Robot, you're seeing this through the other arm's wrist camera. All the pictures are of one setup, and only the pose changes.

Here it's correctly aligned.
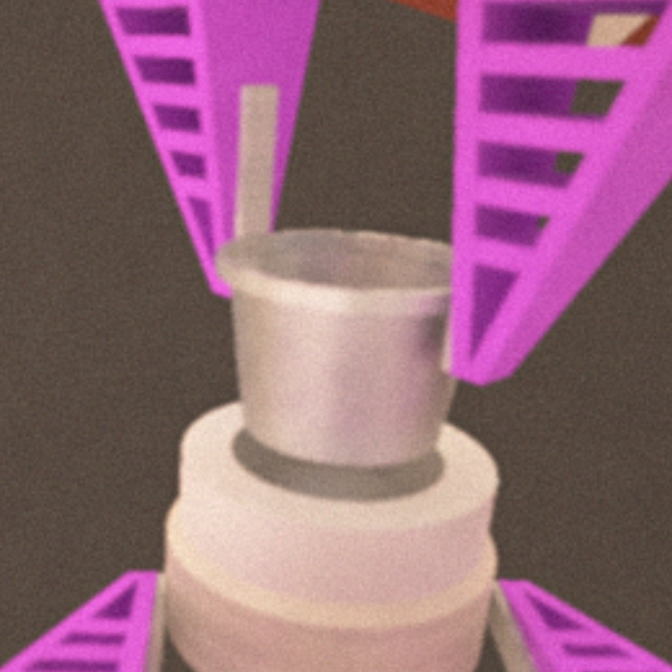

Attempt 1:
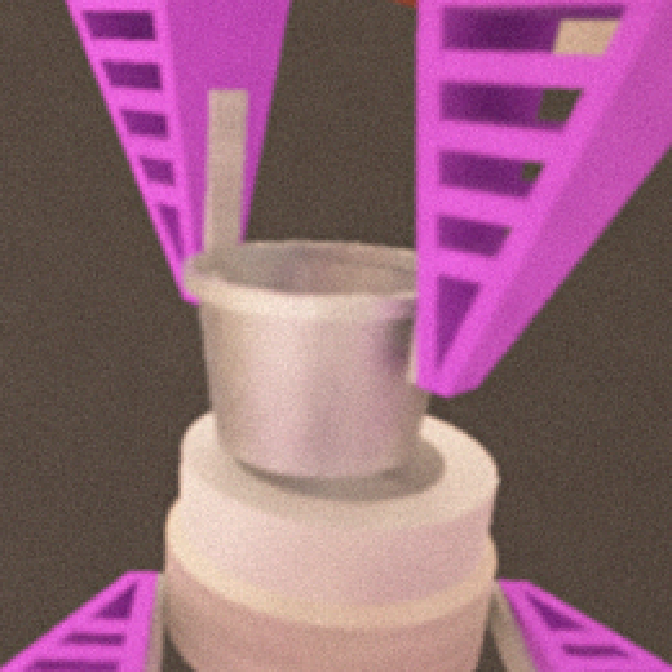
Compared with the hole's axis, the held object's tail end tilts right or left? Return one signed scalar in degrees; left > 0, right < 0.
1.8
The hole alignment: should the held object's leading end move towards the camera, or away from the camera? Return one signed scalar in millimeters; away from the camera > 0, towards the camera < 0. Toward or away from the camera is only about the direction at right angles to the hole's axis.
2.8
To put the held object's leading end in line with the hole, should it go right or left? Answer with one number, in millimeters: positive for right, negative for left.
2.6
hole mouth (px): (336, 451)
